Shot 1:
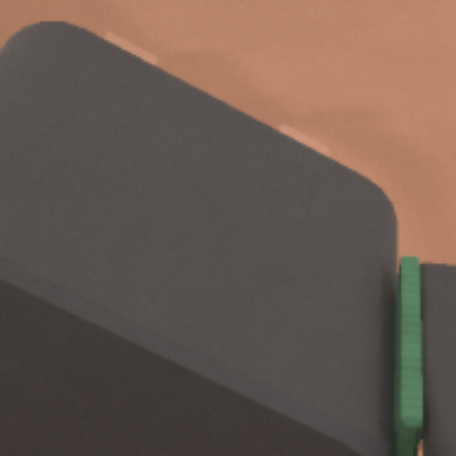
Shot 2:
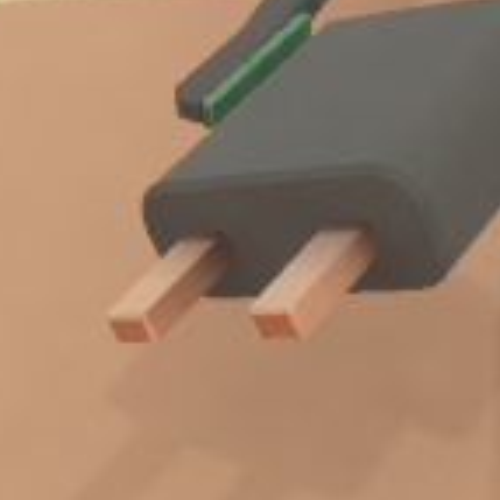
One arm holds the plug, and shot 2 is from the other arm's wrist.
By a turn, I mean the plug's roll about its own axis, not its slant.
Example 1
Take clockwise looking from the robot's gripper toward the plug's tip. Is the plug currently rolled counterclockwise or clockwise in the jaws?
Clockwise

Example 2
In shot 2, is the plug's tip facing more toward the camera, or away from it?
Toward
